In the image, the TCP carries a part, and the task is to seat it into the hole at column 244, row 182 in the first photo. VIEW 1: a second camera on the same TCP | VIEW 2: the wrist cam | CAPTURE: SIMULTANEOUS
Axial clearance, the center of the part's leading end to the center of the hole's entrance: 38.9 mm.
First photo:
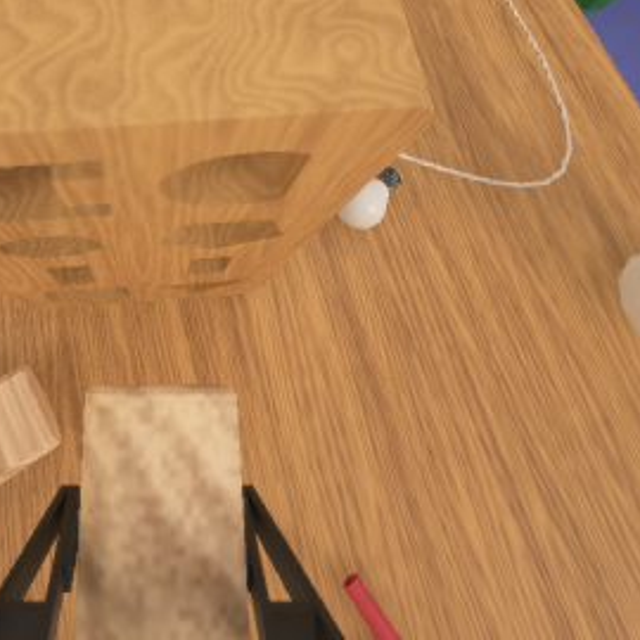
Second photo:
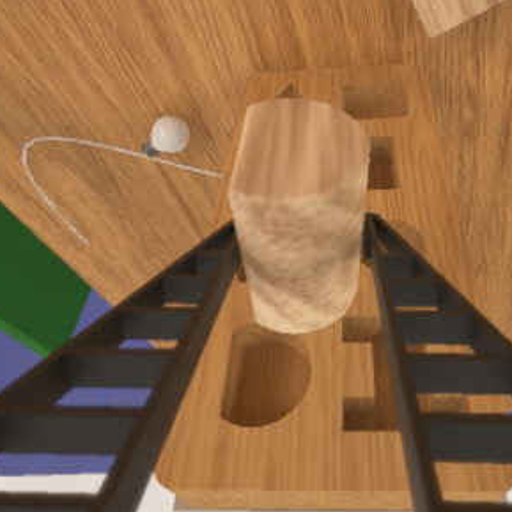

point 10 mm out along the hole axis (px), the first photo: (251, 227)

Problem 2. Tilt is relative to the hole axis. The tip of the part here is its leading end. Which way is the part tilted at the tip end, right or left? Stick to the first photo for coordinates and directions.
Right

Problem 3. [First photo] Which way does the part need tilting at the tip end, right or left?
Left
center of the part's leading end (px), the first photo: (176, 385)
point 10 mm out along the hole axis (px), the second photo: (252, 358)

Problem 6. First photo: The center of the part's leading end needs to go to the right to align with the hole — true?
yes

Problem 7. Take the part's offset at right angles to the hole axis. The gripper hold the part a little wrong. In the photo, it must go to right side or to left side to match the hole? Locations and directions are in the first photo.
Right side
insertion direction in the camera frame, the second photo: [0.08, 0.67, 0.74]
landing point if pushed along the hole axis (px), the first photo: (162, 202)
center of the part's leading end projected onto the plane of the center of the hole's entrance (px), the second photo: (309, 338)

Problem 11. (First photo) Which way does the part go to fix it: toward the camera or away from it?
Toward the camera, 10 mm.

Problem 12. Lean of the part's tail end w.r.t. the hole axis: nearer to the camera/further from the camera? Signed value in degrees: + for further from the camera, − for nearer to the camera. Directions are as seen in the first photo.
0
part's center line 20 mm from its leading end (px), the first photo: (177, 502)
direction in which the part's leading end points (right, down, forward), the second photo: [0.01, 0.68, 0.74]
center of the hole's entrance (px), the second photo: (257, 370)
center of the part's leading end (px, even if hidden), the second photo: (297, 280)
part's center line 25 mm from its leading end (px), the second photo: (292, 227)

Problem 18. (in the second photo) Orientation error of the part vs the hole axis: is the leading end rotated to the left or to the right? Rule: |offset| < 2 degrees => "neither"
left

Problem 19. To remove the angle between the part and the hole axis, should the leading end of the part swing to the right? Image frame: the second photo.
yes
